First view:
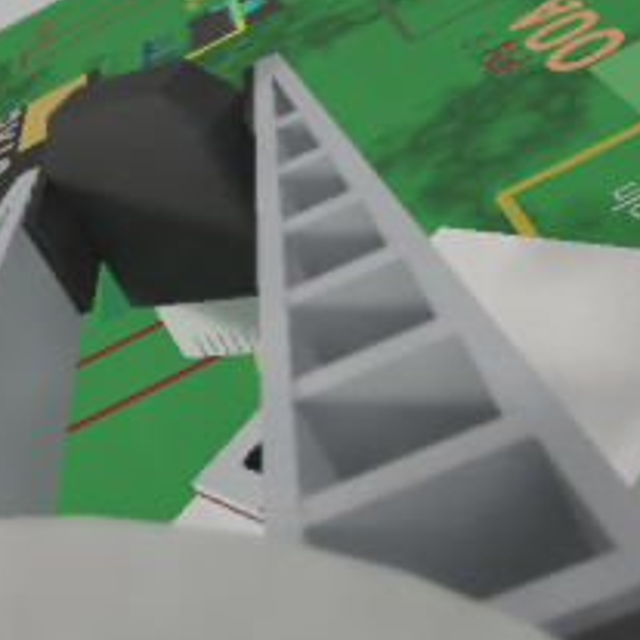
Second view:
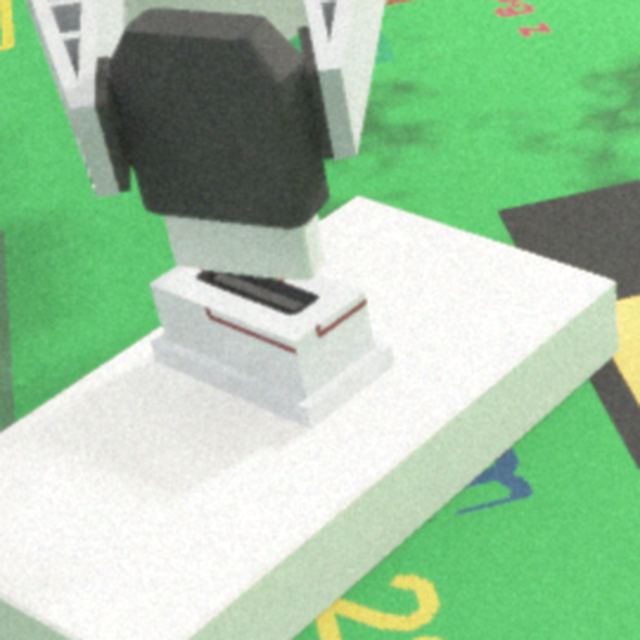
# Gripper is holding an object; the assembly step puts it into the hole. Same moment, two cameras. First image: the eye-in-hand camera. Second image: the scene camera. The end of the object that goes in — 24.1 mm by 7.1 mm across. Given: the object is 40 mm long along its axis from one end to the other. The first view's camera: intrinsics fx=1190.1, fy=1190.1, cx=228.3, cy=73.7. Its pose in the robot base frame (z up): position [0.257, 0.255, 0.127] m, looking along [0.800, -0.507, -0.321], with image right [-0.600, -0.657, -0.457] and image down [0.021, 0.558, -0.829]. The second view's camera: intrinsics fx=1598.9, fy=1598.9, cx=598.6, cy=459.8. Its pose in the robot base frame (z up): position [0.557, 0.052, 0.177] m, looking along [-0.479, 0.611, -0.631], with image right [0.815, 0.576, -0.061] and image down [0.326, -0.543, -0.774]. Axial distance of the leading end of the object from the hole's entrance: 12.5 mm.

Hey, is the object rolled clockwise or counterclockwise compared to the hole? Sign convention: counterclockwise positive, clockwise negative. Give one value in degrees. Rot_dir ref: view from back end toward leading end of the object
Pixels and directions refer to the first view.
+18
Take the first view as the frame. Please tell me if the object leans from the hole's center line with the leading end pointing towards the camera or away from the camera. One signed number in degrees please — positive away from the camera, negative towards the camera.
0
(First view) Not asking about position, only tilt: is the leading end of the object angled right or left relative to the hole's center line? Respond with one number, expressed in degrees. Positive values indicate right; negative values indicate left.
0
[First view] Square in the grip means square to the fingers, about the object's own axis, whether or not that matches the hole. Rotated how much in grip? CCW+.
-29°
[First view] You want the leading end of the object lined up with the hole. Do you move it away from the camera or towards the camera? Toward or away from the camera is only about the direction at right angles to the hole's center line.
Towards
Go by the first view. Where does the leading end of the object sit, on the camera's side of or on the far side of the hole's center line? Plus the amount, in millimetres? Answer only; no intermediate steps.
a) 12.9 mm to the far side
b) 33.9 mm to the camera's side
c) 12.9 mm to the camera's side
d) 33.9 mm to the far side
a
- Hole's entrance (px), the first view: [314, 467]
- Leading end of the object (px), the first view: [260, 335]
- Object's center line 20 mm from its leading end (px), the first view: [190, 217]
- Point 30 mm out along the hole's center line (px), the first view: [204, 283]
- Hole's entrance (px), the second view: [256, 287]
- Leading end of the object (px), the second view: [251, 262]
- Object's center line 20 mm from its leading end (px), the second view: [224, 149]
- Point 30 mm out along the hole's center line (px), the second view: [219, 126]
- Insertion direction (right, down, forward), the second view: [0.06, 0.77, 0.63]
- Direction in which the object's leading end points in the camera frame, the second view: [0.06, 0.77, 0.63]
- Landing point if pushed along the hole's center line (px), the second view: [266, 328]
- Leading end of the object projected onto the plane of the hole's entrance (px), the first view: [302, 405]
